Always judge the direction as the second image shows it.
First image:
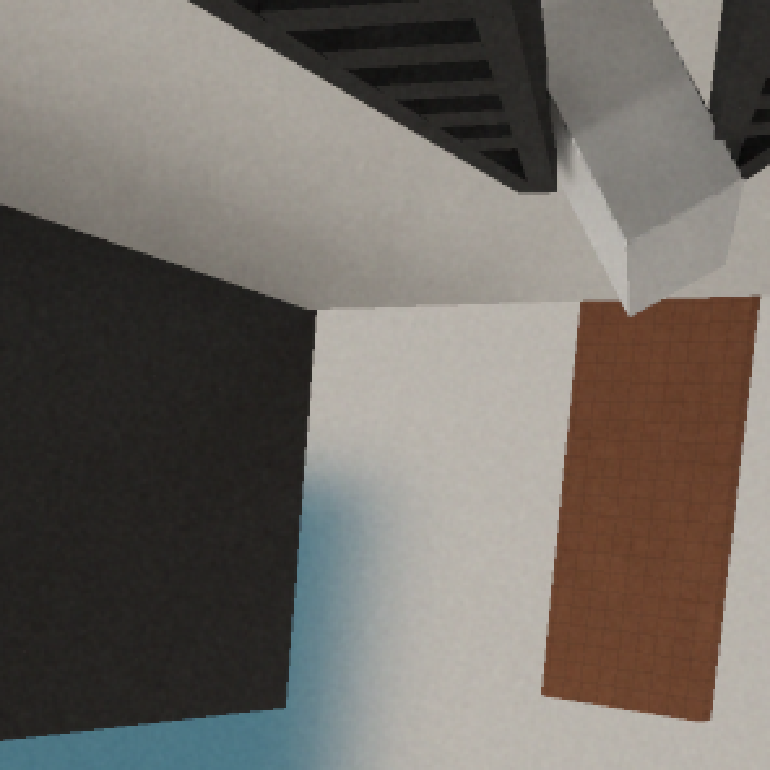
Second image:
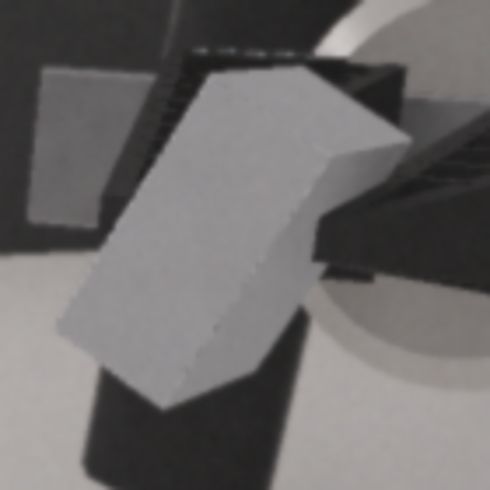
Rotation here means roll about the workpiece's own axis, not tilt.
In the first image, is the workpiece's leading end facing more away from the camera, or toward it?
Away
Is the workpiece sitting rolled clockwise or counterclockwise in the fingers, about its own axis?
Clockwise
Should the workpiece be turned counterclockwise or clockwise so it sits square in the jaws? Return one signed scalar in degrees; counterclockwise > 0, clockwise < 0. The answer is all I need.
27
